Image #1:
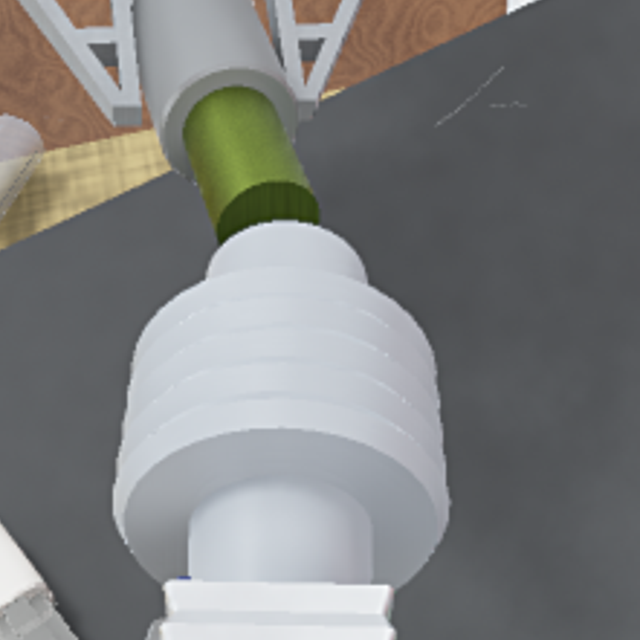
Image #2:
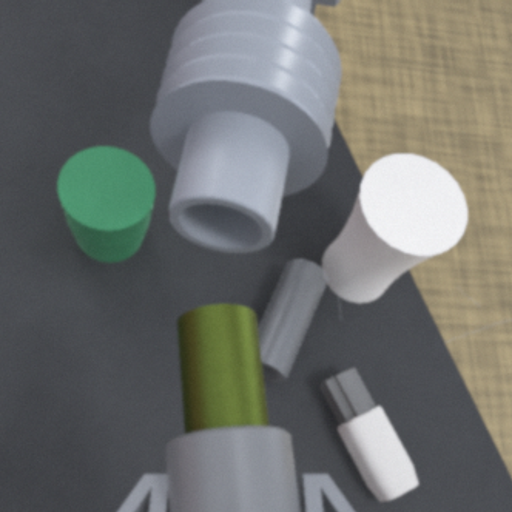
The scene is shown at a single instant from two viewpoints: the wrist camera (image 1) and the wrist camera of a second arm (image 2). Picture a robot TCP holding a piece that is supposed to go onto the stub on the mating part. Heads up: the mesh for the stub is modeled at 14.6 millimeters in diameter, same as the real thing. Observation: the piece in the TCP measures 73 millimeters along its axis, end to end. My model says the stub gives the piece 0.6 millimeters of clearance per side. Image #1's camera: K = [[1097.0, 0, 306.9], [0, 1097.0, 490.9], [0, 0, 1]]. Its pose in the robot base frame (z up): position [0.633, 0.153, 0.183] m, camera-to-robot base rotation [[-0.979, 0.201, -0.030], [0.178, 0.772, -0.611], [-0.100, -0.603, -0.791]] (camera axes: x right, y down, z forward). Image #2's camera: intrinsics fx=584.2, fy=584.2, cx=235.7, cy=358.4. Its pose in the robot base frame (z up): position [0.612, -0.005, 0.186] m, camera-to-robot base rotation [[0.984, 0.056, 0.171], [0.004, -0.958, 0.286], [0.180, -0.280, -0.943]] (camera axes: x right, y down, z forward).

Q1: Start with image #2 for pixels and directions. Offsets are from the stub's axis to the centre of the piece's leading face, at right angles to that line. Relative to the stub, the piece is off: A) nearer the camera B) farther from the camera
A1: A
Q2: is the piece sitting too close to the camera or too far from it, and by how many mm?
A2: too close to the camera, 4.1 mm
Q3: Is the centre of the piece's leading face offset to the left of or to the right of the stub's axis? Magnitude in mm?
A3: right, 2.4 mm
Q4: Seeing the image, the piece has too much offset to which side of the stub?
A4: The right
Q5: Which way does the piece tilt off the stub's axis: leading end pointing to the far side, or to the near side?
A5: far side
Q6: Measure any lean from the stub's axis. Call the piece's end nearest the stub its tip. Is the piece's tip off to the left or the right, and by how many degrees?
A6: The left, 16.3°
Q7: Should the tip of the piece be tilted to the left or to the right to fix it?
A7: The tip should be tilted to the right.
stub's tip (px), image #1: x=268, y=225
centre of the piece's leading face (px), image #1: x=286, y=286
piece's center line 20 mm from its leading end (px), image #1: x=284, y=402
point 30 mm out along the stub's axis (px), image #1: x=331, y=384
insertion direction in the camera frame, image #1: [-0.27, -0.78, 0.57]
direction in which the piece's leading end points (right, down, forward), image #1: [0.00, -0.77, 0.64]
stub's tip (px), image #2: x=216, y=320
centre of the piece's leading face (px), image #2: x=220, y=227
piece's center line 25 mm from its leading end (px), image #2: x=245, y=115
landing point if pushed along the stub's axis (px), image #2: x=229, y=310
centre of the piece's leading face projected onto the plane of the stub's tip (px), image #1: x=253, y=202
